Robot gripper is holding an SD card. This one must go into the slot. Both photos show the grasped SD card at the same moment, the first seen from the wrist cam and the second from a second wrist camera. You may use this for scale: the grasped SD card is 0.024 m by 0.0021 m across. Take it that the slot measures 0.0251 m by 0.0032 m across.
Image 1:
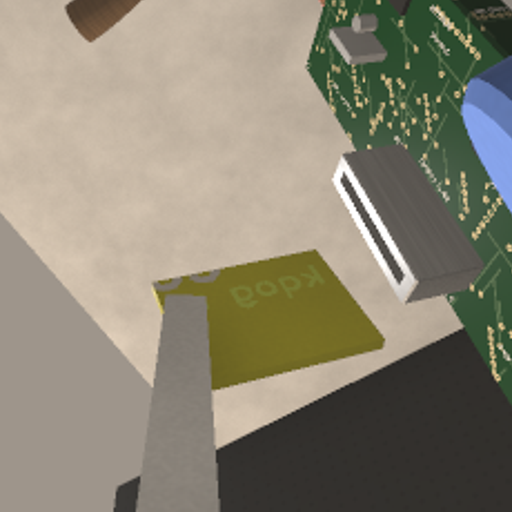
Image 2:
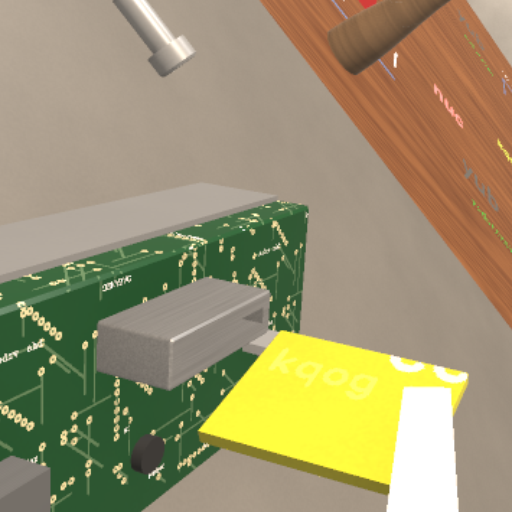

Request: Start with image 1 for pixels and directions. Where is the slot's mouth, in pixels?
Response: [370, 225]
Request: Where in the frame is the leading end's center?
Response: [347, 294]
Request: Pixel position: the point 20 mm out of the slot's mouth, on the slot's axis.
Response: [273, 244]
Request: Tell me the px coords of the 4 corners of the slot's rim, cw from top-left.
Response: [344, 170], [404, 275], [398, 285], [339, 181]
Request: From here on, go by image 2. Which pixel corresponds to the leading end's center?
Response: [242, 381]
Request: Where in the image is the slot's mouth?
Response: [225, 336]
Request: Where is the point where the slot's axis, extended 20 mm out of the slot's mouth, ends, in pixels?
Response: [332, 361]
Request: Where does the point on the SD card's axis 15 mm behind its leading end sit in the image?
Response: [332, 404]
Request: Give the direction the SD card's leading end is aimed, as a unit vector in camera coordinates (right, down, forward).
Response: [-0.94, -0.17, 0.30]
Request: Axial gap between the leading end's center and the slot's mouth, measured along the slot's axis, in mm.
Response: 11.3 mm
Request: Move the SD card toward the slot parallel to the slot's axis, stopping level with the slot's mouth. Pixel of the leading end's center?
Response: [179, 365]
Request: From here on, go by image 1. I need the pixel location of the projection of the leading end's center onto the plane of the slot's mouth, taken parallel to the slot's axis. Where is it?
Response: [404, 282]
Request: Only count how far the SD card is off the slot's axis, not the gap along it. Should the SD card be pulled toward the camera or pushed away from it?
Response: pushed
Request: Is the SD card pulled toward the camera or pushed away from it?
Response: pulled
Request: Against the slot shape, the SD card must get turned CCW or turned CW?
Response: CW
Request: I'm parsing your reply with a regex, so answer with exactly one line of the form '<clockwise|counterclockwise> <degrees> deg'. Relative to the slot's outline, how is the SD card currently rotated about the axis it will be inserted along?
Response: counterclockwise 18.4 deg
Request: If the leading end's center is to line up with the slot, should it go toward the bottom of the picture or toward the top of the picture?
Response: Up
